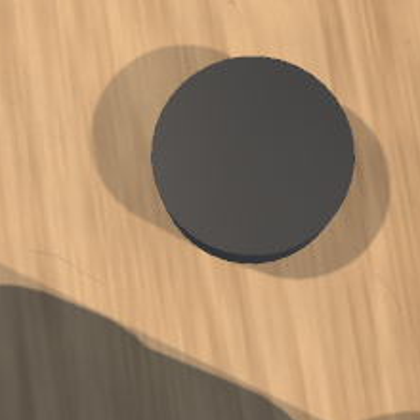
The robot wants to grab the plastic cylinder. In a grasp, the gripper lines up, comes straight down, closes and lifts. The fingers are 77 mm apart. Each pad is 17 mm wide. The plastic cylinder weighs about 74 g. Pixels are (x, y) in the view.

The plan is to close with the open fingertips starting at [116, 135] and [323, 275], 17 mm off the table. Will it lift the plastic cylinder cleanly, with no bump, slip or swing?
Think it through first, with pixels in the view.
Way in: clear.
The fingers overlap it by 11 mm from their tips.
Width at the pads: 57 mm
Once gripped, the pads press on it about 15° from head-on.
Weight: about 74 g
Center of mass: [251, 163], 17 mm horizontally from the middle of where it's gripped
The pads can hold that.
Answer: Yes
